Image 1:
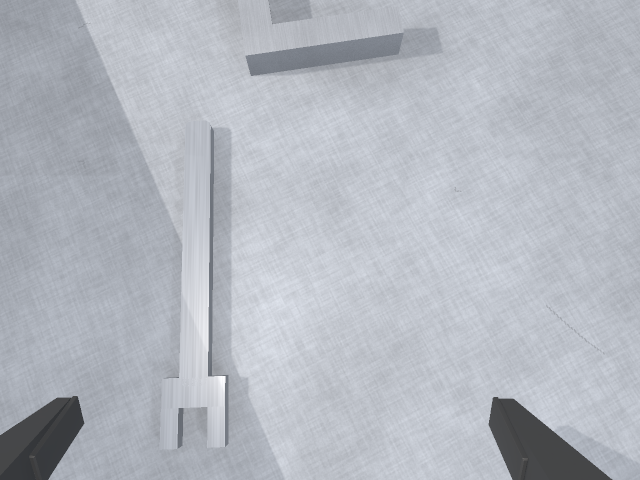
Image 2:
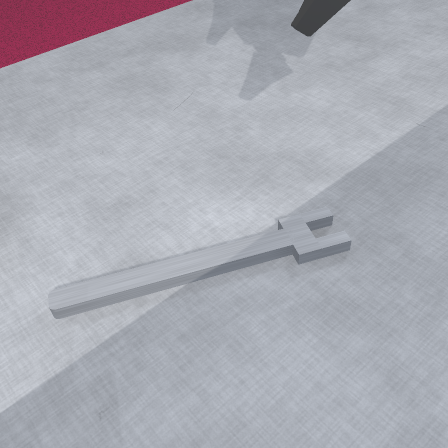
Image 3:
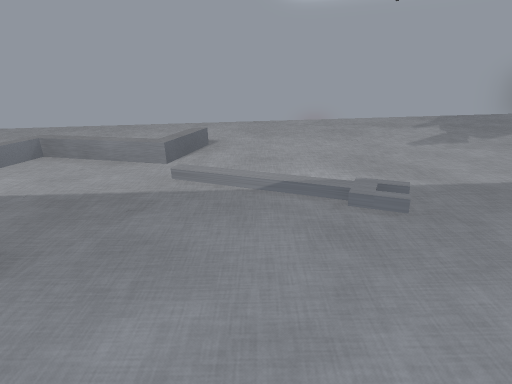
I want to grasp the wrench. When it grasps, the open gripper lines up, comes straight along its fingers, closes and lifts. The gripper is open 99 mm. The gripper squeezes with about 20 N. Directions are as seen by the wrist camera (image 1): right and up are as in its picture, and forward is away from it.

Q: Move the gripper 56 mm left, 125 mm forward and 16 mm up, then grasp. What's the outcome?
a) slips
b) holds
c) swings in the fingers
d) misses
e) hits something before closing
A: b

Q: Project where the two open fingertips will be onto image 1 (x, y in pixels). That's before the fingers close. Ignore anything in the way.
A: (96, 290) and (291, 290)
